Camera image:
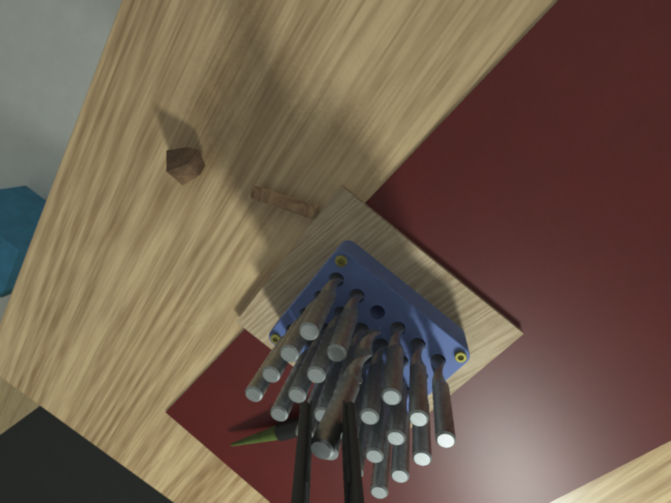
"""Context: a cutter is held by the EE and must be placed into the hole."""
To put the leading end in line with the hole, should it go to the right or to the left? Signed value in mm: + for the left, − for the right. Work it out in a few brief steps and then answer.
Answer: Leading end at [372, 332], hole at [377, 312]
Gap along the axis ≈ 20.2 mm
Pushed straight in, it lands at [376, 314]
Its miss has a component of 0.1 px to the left
Scale that way ≈ 1.79 px/mm
Offset = 0.1 / 1.79 = 0.1 mm
=> -0.1
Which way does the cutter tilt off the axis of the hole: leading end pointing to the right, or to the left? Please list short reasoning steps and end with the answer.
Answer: Leading end at [372, 332]
50 mm back along its center line: [345, 393]
If it were straight, that would be at [359, 395]
The difference has a component of 13.8 px to the left
At about 2.55 px/mm, that's 13.8 / 2.55 = 5.4 mm
Its tail end leans asin(5.4 / 50) = 6° that way, so its leading end points to the right
=> Right
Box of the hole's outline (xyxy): [369, 305, 385, 319]
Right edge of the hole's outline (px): [384, 314]
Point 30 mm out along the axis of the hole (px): [371, 339]
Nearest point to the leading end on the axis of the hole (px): [373, 329]
